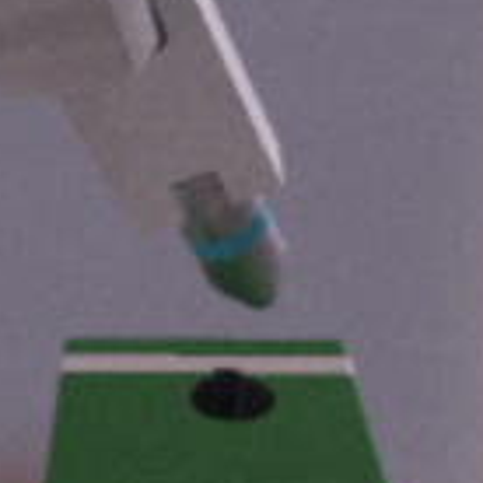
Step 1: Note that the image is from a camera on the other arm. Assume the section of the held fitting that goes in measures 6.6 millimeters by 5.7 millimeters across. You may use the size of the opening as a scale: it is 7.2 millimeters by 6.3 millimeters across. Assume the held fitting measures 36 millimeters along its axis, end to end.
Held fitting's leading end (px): (263, 297)
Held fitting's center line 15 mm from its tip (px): (178, 133)
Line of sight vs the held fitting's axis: 51°
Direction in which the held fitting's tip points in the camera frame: [0.41, 0.73, 0.54]
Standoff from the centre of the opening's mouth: 8 mm
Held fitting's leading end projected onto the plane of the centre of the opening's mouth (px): (258, 400)
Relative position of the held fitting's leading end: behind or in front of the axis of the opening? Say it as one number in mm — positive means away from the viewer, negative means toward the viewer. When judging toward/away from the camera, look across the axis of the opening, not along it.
0
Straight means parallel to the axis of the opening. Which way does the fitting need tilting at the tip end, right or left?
Left
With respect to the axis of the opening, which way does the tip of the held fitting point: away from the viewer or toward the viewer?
Away
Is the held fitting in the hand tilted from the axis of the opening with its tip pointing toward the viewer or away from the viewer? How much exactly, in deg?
Away, 17°
